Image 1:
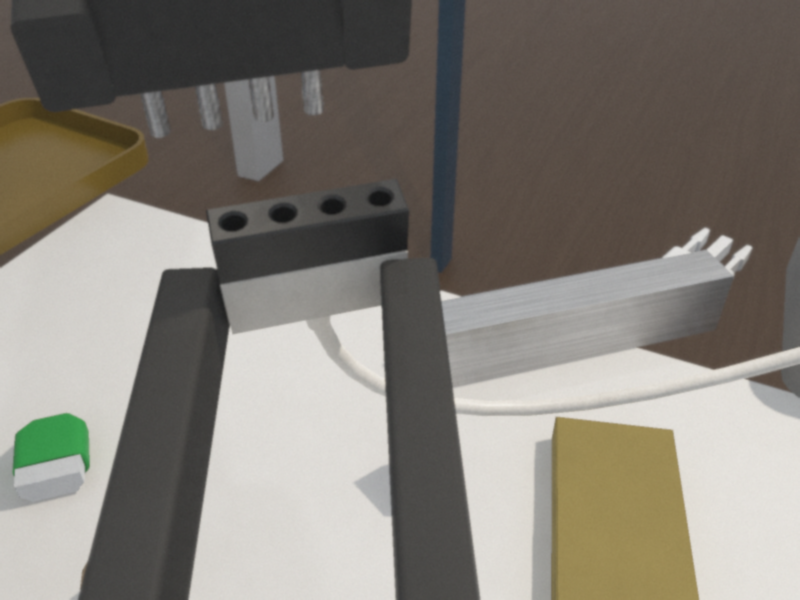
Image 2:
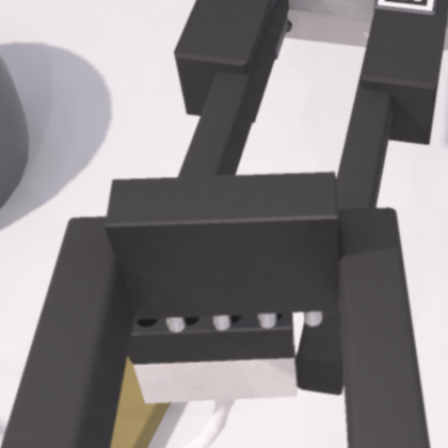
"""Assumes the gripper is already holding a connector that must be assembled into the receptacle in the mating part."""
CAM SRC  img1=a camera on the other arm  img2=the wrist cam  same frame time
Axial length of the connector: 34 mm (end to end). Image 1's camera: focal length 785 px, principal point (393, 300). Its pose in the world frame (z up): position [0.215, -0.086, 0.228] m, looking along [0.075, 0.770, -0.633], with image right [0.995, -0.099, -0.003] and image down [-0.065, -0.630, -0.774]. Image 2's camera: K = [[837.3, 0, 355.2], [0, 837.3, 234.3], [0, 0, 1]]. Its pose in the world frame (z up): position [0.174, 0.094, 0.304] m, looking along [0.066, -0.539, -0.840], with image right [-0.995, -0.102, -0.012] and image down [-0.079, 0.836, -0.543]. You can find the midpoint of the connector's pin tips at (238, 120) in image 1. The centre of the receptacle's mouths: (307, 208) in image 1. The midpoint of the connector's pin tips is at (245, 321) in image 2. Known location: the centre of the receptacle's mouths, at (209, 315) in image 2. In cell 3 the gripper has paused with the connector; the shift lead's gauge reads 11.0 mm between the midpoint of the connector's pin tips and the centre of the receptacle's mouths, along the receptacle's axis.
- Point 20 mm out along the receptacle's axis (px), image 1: (298, 106)
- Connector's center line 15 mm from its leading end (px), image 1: (223, 29)
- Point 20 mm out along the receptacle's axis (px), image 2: (196, 244)
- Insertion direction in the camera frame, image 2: [-0.01, 0.70, 0.72]
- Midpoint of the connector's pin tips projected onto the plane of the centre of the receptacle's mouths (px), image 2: (250, 358)
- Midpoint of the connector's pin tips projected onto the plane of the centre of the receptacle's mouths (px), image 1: (247, 173)
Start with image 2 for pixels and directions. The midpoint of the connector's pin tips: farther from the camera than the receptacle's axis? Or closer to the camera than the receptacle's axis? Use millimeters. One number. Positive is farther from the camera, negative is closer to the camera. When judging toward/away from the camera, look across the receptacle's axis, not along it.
-11.9
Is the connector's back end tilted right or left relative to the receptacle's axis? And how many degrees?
Left, 1°
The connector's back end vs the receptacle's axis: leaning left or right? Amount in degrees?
Left, 1°
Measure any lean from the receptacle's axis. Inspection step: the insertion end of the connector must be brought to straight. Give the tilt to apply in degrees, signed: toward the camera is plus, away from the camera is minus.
7°
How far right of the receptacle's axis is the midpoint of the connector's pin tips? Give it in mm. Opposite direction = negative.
6.2
